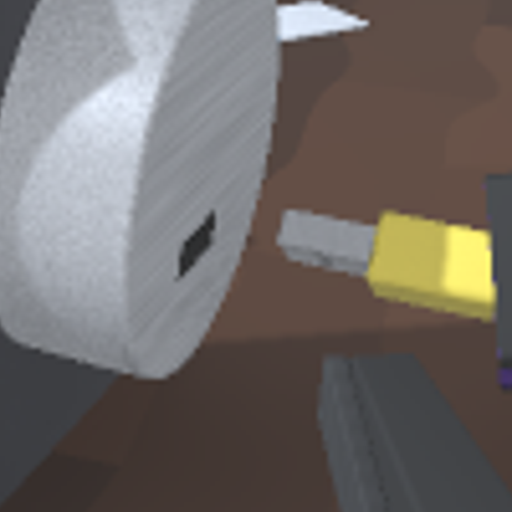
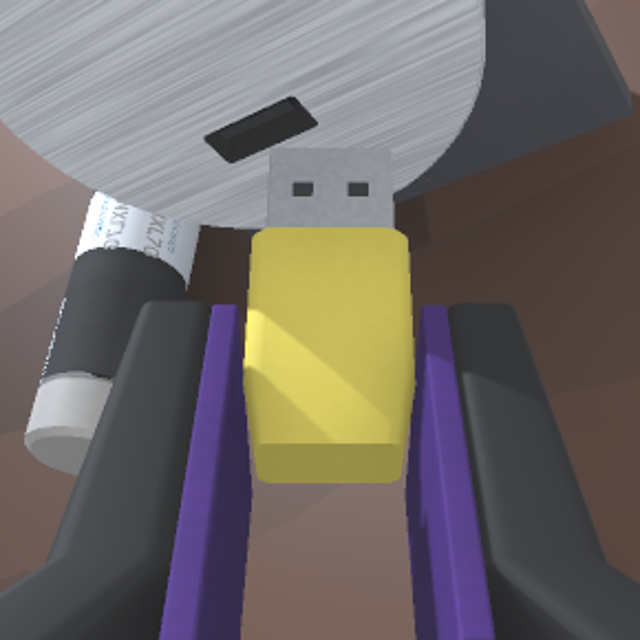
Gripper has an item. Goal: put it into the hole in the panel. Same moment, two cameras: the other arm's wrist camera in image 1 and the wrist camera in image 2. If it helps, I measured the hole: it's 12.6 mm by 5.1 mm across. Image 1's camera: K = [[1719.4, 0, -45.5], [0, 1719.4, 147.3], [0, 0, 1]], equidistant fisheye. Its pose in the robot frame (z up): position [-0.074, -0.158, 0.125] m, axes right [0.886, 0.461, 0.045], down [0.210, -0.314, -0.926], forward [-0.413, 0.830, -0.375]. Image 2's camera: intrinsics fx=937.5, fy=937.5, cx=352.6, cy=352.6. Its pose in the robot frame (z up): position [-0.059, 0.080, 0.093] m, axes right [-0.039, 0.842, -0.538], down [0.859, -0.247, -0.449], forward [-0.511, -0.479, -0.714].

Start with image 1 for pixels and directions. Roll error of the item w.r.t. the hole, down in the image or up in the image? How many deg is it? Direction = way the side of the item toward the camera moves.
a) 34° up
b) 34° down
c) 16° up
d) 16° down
a
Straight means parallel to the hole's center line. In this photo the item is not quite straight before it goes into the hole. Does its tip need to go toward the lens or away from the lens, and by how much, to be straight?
Away from the lens, 3°
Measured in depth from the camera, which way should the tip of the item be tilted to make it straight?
Away from the camera
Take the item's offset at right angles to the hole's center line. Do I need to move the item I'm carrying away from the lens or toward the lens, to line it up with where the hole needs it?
I need to move it toward the lens.
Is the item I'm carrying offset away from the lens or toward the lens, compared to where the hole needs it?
It's offset away from the lens.
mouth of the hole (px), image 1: (197, 244)
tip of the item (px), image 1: (286, 234)
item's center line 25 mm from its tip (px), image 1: (477, 275)
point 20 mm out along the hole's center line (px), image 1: (351, 282)
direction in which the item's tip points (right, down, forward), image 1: [-0.91, -0.19, 0.36]
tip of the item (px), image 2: (330, 162)
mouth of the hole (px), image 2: (260, 131)
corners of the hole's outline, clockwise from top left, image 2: (201, 137), (292, 94), (320, 125), (230, 164)
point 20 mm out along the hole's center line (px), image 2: (242, 279)
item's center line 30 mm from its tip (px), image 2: (329, 425)
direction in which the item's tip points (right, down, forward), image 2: [-0.01, -0.84, 0.54]
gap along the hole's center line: 9 mm
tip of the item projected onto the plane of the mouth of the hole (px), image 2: (334, 99)
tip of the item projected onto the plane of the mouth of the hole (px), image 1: (222, 219)
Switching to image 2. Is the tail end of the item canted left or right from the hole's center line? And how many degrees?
right, 3°
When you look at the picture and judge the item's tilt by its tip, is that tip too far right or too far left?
The tip is too far left.
